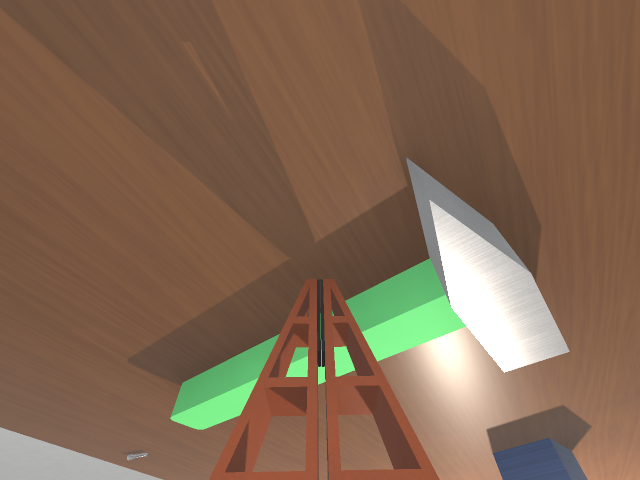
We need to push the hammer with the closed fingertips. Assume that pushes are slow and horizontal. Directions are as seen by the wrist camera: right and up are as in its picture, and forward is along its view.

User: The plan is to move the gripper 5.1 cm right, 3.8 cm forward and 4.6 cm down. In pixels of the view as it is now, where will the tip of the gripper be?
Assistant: [410, 358]

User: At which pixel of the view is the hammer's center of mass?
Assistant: [463, 297]

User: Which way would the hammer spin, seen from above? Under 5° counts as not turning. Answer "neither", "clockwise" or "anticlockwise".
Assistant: anticlockwise
